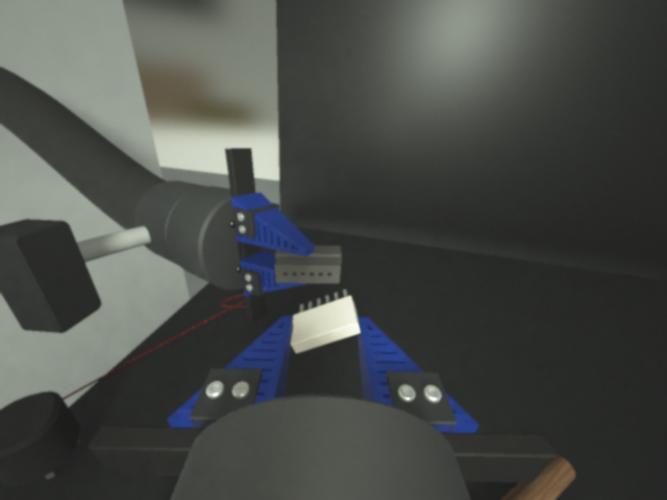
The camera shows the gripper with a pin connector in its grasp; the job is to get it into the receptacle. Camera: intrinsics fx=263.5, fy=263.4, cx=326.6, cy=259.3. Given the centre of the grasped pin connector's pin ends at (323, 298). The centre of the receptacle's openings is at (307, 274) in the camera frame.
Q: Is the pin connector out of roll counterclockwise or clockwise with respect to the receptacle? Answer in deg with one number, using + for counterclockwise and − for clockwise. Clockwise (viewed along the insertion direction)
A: +22
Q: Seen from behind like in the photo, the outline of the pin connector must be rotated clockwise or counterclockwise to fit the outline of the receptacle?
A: clockwise
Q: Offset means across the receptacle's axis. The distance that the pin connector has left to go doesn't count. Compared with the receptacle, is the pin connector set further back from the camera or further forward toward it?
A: Further back
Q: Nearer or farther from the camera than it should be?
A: farther
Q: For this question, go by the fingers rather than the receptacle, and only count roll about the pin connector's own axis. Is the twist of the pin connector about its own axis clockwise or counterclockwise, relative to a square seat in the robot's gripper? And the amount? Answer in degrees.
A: Counterclockwise, 22°
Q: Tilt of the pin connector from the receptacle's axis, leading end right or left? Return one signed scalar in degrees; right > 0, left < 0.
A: -2
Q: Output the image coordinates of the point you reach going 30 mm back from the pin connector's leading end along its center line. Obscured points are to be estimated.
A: (325, 335)
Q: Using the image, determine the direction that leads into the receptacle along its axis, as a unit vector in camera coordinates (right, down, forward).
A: [-0.02, -0.43, 0.90]
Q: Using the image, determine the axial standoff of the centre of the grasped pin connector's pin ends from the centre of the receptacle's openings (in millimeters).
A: 10.1 mm
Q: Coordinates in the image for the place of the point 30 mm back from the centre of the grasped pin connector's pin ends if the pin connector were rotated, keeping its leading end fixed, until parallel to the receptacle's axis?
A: (323, 335)
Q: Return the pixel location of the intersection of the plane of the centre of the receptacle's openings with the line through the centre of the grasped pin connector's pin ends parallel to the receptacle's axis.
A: (323, 288)
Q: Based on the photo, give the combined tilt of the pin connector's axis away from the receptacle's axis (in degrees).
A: 2°
